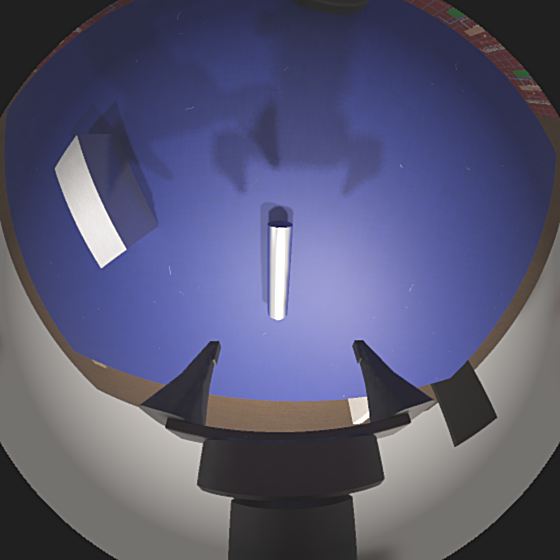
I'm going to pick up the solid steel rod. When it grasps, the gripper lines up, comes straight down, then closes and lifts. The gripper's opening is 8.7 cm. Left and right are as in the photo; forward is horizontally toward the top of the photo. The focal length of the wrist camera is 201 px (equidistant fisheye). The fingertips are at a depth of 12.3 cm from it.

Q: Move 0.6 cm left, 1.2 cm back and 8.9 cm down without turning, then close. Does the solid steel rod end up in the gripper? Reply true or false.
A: false

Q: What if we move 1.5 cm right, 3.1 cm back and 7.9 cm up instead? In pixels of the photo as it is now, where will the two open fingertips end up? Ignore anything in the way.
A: [238, 476] and [385, 462]

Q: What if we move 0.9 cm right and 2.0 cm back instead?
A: [238, 361] and [357, 358]

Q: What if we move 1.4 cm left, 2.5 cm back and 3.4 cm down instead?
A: [219, 330] and [320, 331]

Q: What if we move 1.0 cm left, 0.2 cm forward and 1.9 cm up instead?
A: [197, 364] and [345, 366]

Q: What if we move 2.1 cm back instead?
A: [226, 361] and [345, 360]

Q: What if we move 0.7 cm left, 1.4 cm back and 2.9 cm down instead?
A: [223, 326] and [332, 326]

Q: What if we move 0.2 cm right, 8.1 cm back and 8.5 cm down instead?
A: [249, 331] and [320, 331]

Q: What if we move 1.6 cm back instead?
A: [225, 357] and [347, 356]
